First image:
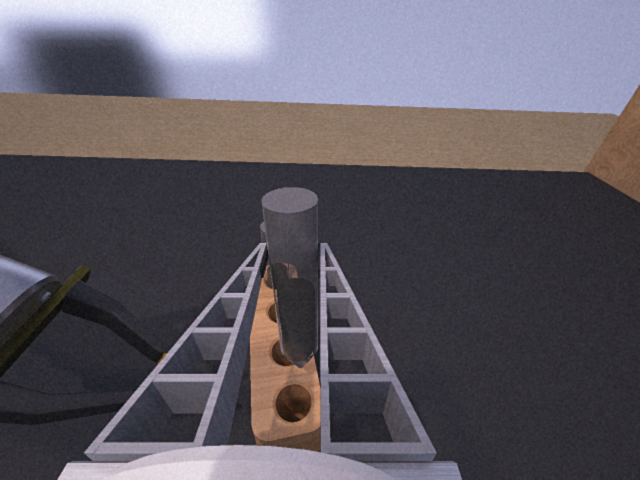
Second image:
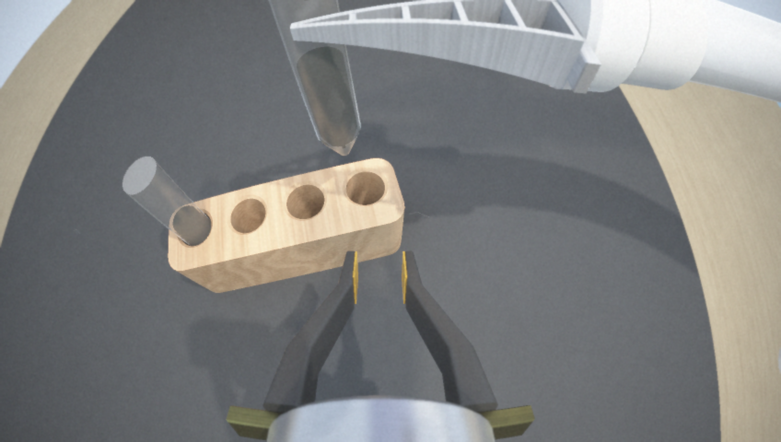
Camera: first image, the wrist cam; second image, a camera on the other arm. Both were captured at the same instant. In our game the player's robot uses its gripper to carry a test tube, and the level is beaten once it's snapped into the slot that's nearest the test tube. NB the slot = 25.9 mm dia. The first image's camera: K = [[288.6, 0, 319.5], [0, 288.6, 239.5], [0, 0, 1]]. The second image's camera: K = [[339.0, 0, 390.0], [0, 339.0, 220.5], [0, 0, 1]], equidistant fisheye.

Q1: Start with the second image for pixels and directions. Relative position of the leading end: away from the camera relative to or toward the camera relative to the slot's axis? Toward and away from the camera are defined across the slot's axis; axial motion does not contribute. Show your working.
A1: The second image: leading end at (344, 151), slot at (365, 186)
The first image: leading end at (300, 364), slot at (293, 401)
Let g be the gap along the axis, d the offset away from the second image's camera, and s the offset to the right in the second image
s ≈ -9.6 mm
In the second image it looks 21.6 mm out along the axis: 0.52 g + 0.85 d + 0.04 s = 21.6
In the first image it looks 6.1 mm across the axis (right is positive): 1.0 d - 0.01 s = 6.1
Solving: g = 32.5 mm, d = 6.0 mm
Answer: away
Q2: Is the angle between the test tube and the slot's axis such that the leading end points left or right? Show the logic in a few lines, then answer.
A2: Leading end at (344, 151)
50 mm back along its center line: (327, 90)
If it were straight, that would be at (334, 87)
The difference has a component of 6.8 px left
At about 2.15 px/mm, that's 6.8 / 2.15 = 3.2 mm
Its top leans asin(3.2 / 50) = 4° that way, so its leading end points right
Answer: right
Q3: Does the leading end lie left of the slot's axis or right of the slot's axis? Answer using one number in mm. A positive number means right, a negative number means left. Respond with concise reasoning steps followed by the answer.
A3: Leading end at (344, 151), slot at (365, 186)
Gap along the axis ≈ 32.3 mm
Pushed straight in, it lands at (349, 180)
Its miss has a component of 14.6 px left
Scale that way ≈ 1.52 px/mm
Offset = 14.6 / 1.52 = 9.6 mm
Answer: -9.6
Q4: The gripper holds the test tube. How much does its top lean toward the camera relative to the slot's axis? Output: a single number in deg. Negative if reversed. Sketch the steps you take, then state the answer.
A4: Leading end at (344, 151)
50 mm back along its center line: (327, 90)
If it were straight, that would be at (334, 87)
The difference has a component of 1.9 px toward the camera
At about 1.4 px/mm, that's 1.9 / 1.4 = 1.4 mm
Its top leans asin(1.4 / 50) = 2° that way, so its leading end points away from the camera
Answer: +2
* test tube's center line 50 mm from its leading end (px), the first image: (297, 314)
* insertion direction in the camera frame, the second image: [-0.01, 0.43, 0.90]
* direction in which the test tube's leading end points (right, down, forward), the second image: [0.05, 0.39, 0.92]
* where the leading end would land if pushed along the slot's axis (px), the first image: (301, 386)
